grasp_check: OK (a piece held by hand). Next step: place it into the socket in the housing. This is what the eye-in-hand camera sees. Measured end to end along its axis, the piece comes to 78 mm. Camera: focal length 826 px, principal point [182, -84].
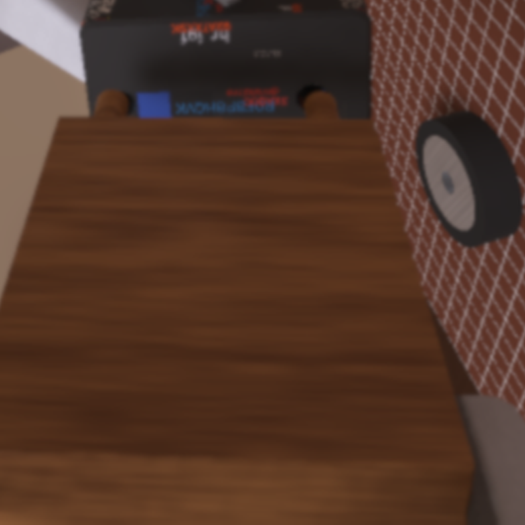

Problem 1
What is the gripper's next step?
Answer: Twist the piece 3 degrees counterclockwise, as seen from its back end. Move the piece 0.0066 m away from the camera. Then slide it straight in.
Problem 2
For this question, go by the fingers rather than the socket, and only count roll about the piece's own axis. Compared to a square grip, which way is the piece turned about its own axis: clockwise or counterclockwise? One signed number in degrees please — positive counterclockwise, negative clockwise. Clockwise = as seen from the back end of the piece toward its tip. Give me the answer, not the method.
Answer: 0
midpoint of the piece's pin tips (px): [215, 102]
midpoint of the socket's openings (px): [215, 101]
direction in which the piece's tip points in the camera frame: [0.05, -0.35, 0.93]
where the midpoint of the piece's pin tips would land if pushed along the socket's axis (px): [216, 74]
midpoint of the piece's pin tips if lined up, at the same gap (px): [214, 130]
